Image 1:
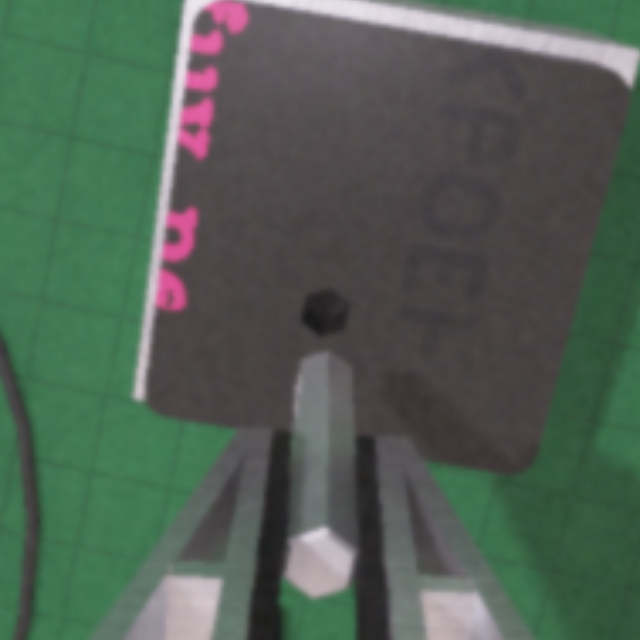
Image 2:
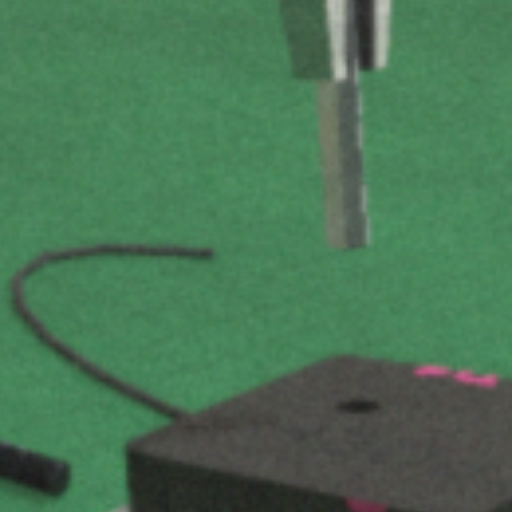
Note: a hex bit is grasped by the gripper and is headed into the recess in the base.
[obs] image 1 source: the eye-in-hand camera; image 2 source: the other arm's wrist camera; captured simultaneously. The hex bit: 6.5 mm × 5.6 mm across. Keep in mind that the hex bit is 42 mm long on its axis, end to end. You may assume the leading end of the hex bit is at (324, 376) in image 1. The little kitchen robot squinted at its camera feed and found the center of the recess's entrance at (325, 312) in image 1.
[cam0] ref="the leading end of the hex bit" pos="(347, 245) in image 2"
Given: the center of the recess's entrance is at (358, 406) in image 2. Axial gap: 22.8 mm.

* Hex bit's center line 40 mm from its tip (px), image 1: (319, 554)
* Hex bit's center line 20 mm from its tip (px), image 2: (338, 103)
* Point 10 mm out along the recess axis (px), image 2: (354, 336)
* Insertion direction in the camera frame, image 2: [0.07, 1.00, 0.05]
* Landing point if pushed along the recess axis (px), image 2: (357, 406)
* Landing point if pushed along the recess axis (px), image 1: (325, 313)
